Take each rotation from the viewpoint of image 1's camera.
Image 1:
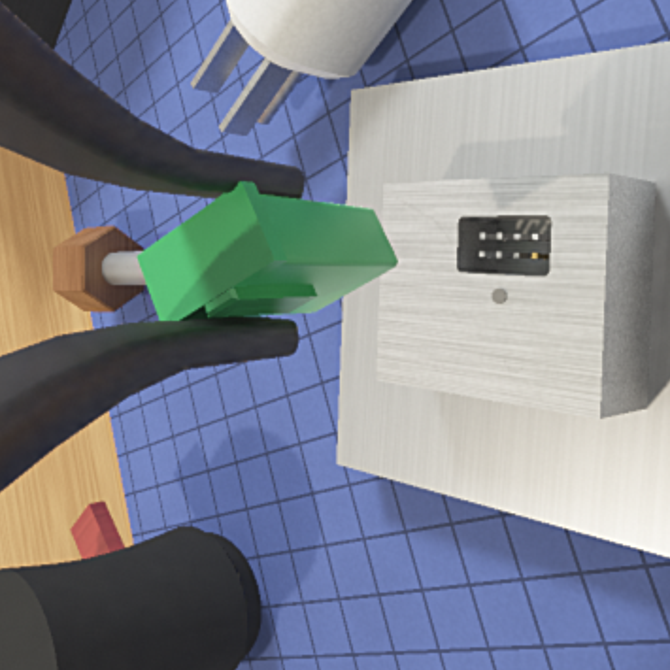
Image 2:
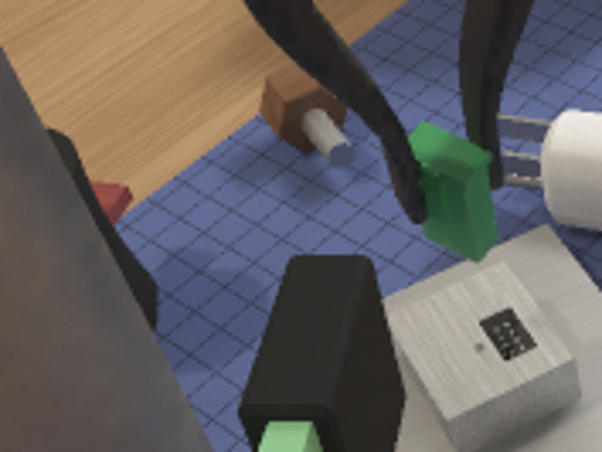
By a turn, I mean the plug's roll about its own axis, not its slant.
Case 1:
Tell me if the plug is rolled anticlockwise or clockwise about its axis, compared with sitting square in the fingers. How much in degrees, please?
30° anticlockwise
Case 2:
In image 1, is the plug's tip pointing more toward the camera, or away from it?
away
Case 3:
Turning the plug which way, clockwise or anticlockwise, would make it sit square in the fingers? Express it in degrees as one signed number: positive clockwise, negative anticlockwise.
30
